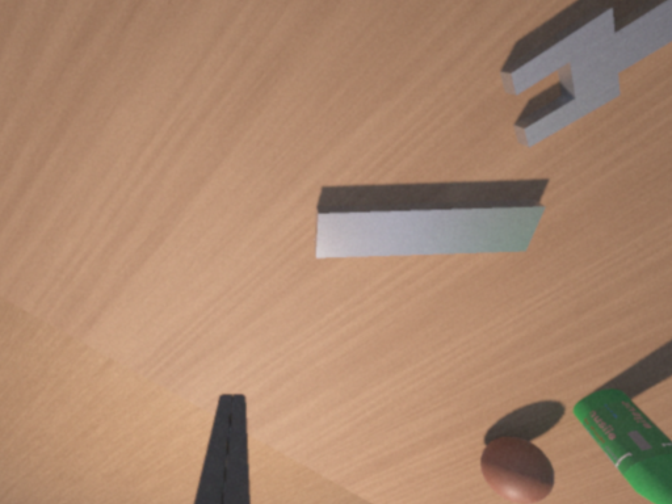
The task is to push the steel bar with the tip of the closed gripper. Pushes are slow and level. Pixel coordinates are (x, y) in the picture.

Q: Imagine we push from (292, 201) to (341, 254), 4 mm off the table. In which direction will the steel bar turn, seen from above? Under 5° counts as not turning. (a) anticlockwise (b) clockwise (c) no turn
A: a
